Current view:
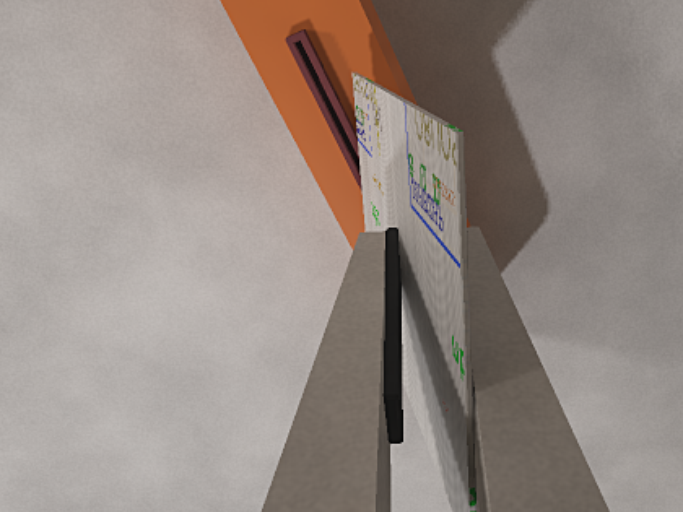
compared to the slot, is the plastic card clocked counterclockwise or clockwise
clockwise
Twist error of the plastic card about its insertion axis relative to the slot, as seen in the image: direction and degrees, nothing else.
clockwise 21.2°
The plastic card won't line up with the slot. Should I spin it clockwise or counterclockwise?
Spin it 21.2° counterclockwise.
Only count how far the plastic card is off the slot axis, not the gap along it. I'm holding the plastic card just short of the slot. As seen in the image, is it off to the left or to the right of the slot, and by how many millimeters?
To the right, 4.3 mm
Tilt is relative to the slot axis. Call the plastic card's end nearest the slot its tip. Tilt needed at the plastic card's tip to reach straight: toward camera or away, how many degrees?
Toward, 7.4°
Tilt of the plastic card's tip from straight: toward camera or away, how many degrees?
Away, 7.4°
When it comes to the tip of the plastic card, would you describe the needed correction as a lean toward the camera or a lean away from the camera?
Toward
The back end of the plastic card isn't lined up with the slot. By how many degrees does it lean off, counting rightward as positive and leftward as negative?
+9.2°
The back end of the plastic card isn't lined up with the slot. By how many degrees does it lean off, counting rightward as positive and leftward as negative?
+9.2°
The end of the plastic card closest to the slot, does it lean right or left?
It leans left.
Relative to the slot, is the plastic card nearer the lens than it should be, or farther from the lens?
Farther
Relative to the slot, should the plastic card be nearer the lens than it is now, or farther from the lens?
Nearer
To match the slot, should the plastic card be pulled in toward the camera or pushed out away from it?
Pulled in
